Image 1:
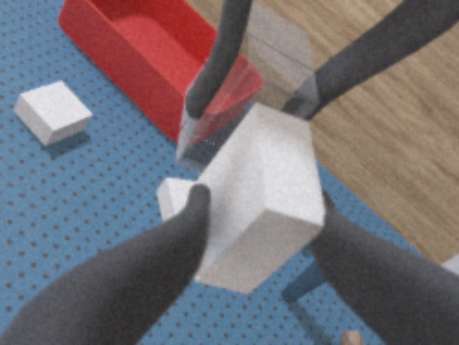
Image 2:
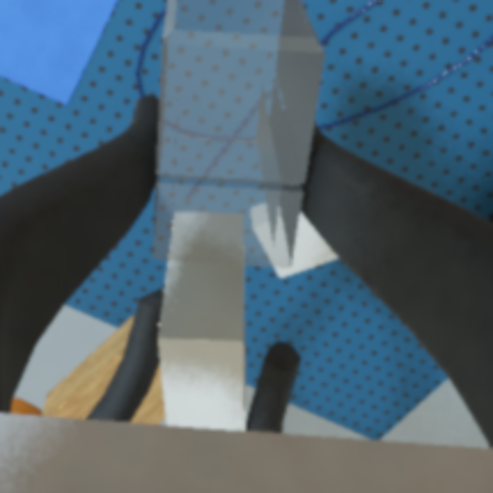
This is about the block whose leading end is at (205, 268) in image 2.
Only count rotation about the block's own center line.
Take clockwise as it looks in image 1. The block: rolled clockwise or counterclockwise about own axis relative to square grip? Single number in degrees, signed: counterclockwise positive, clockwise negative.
-25.4
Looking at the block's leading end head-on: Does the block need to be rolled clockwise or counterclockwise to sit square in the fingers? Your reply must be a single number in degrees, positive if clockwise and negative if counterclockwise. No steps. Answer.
25.4
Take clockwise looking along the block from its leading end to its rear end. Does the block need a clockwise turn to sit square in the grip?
Yes
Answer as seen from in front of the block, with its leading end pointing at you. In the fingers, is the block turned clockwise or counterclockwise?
Counterclockwise
